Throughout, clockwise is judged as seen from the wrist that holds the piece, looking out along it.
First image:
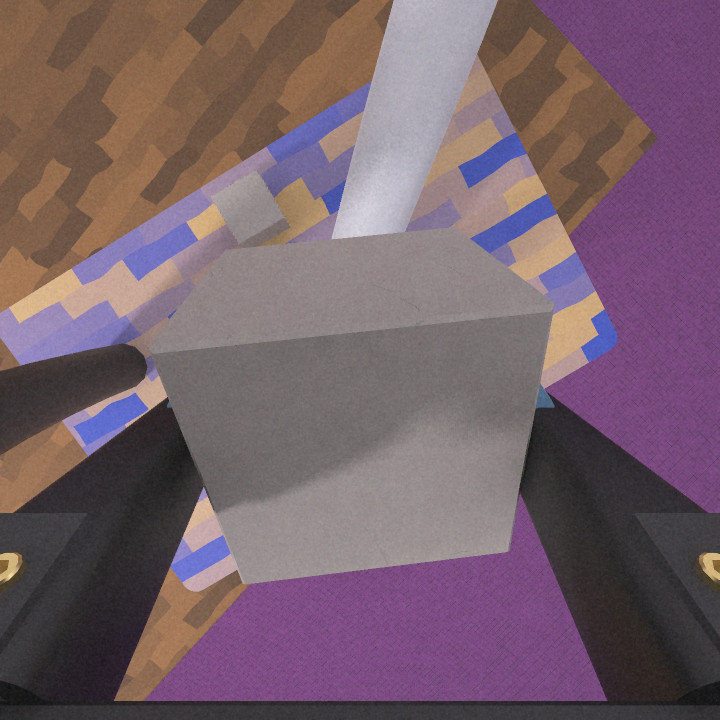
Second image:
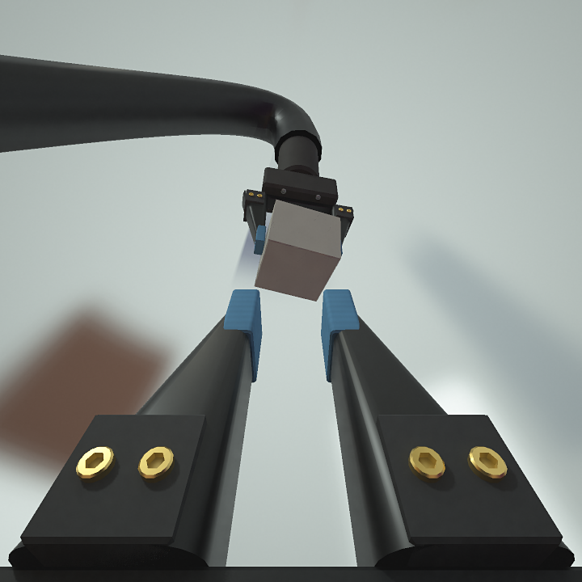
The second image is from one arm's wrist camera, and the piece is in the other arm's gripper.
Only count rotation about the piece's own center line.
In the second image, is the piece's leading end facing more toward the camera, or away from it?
toward

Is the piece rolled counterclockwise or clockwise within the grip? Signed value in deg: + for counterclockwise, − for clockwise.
4.5

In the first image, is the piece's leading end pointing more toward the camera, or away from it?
away
